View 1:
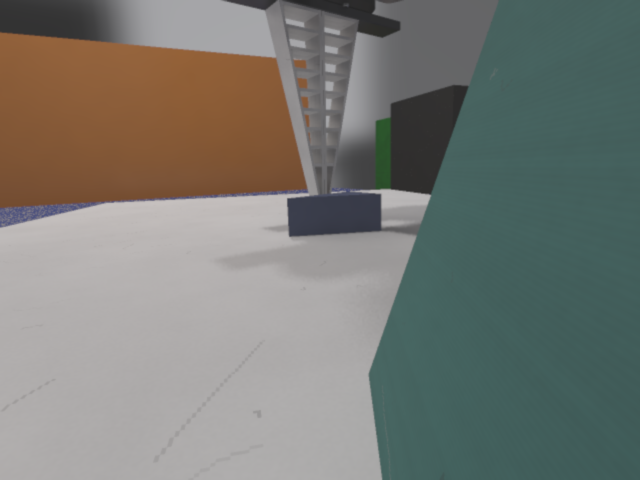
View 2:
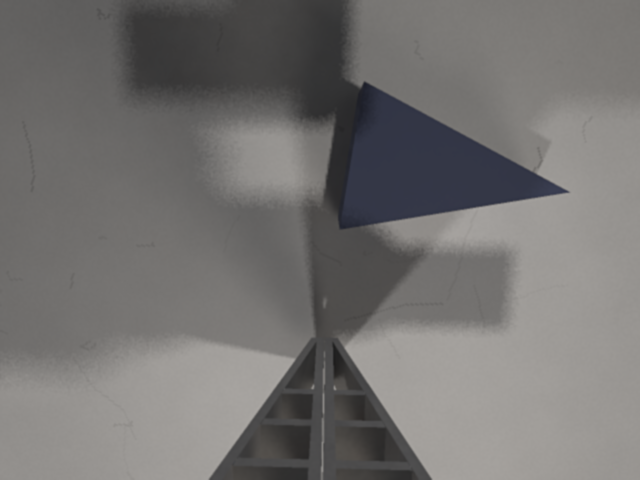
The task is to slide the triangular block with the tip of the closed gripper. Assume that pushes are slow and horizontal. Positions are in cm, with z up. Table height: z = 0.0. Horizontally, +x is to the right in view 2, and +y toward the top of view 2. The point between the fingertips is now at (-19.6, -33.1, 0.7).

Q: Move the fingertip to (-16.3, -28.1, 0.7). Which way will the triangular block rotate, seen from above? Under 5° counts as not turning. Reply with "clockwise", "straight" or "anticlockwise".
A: anticlockwise
